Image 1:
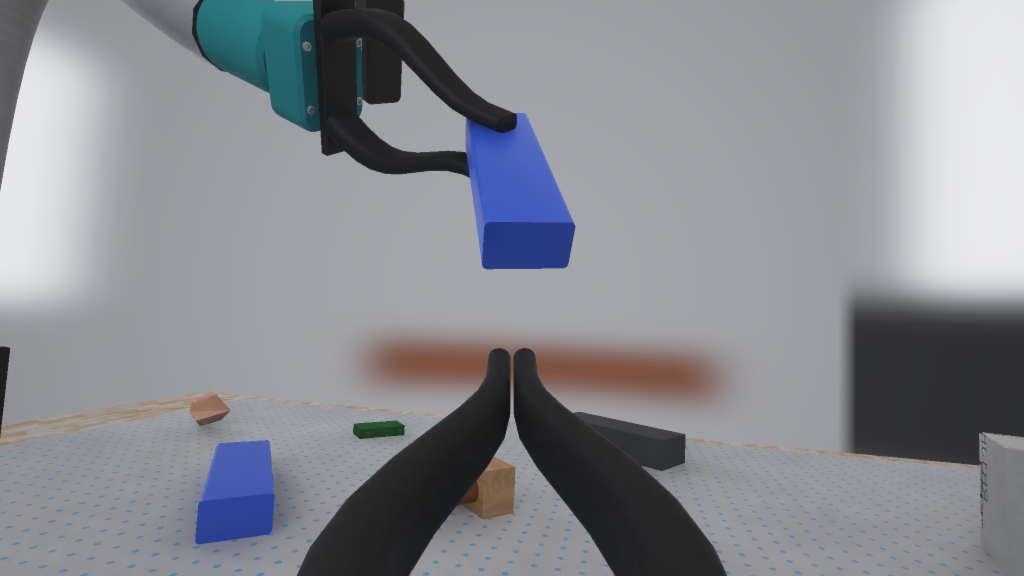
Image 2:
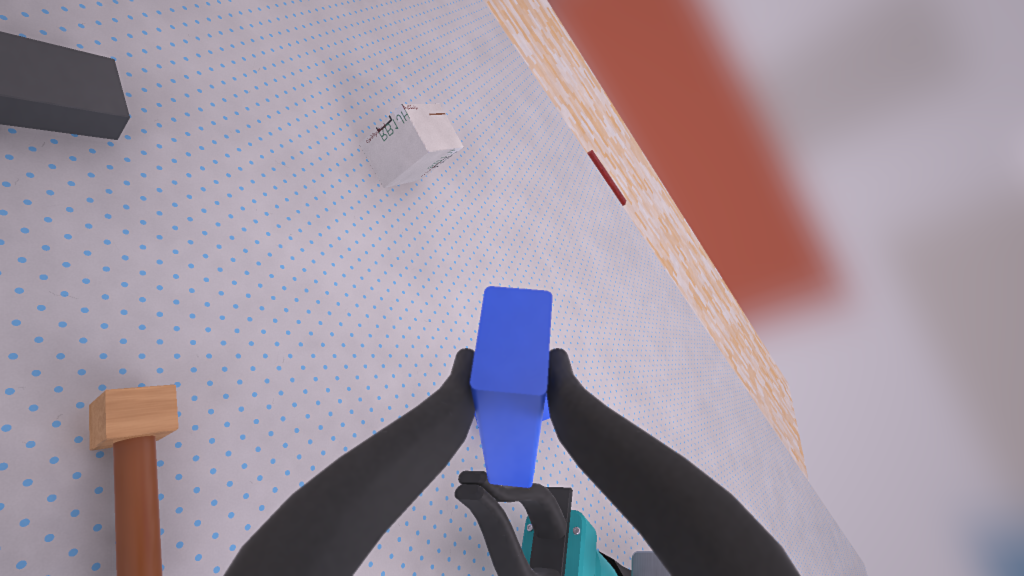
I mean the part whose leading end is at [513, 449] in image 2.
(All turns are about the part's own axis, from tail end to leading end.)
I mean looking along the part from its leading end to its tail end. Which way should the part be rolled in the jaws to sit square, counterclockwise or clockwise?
Clockwise
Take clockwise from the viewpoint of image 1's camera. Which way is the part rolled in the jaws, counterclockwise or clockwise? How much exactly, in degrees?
Counterclockwise, 6°
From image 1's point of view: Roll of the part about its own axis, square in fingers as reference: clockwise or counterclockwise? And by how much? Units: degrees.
Counterclockwise, 6°
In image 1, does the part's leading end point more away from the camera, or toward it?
Toward
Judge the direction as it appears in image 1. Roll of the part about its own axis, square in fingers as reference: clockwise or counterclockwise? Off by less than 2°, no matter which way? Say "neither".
Counterclockwise
